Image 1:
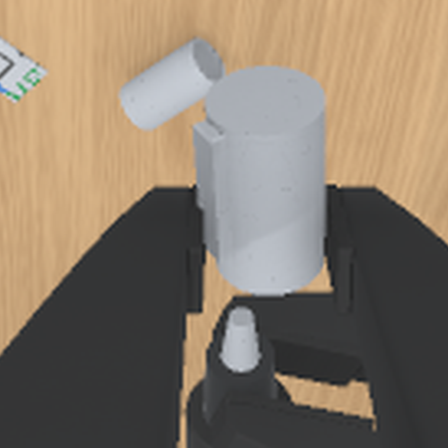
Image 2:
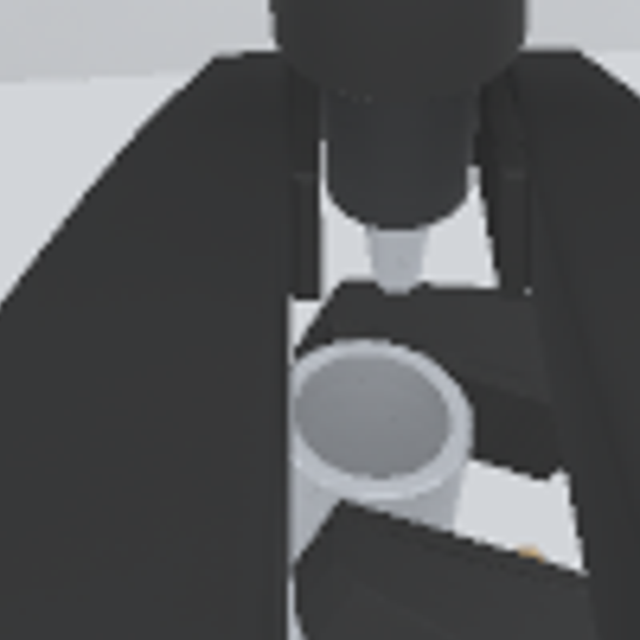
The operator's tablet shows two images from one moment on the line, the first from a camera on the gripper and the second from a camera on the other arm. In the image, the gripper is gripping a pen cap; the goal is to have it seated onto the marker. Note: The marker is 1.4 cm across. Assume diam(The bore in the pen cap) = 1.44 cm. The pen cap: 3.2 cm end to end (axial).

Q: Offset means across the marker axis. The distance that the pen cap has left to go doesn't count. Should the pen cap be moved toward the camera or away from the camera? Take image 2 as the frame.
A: away from the camera
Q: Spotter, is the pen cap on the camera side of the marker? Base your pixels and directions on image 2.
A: Yes
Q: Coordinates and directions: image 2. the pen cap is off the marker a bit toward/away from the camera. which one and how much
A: toward, 4.9 mm
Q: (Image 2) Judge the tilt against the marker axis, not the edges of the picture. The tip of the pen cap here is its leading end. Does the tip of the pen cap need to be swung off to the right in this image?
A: No.
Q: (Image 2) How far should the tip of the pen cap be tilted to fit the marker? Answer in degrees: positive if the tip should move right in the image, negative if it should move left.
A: -6.0°
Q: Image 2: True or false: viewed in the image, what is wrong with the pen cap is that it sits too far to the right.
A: False
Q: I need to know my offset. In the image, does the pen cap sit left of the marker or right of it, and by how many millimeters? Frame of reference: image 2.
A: Left of it, 2.2 mm
